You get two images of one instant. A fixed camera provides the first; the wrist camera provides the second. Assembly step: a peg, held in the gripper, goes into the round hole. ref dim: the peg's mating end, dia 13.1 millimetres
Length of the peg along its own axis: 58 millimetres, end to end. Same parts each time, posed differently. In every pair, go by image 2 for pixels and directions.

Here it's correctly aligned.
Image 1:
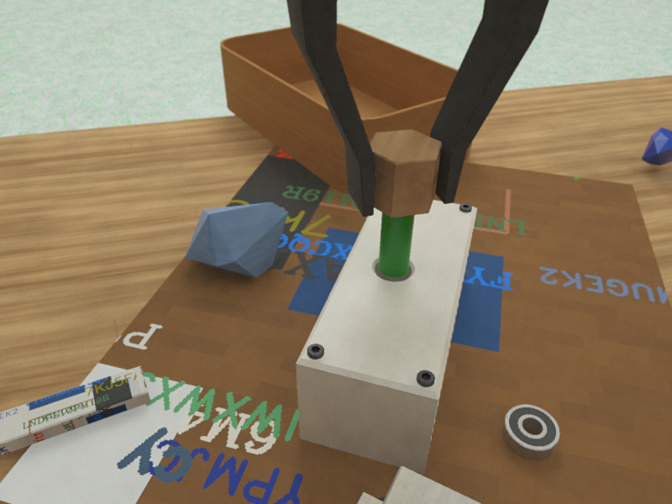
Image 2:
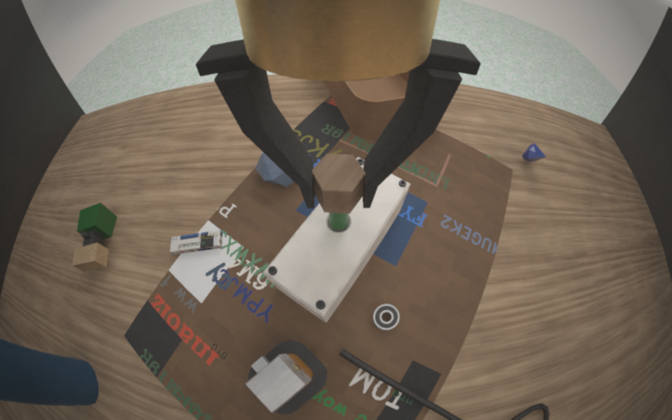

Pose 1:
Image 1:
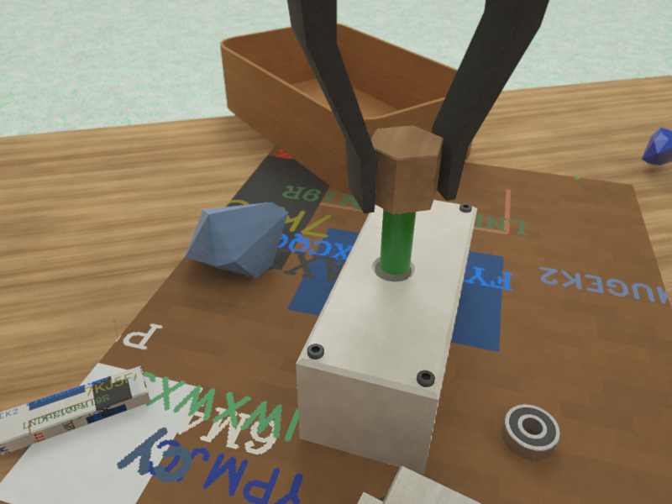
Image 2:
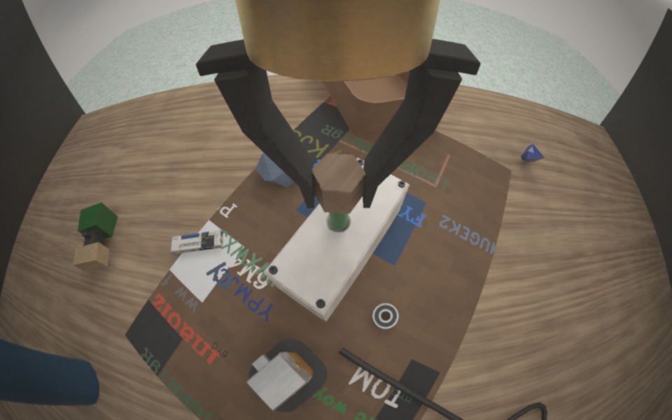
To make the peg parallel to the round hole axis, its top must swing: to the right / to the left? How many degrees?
0.2 degrees right
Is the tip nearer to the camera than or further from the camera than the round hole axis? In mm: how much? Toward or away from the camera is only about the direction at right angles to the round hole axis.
1.0 mm nearer
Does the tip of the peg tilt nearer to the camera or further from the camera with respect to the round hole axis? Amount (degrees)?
0.0 degrees
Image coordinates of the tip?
(338, 221)
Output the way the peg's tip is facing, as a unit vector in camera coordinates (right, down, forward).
[0.01, 0.50, 0.87]
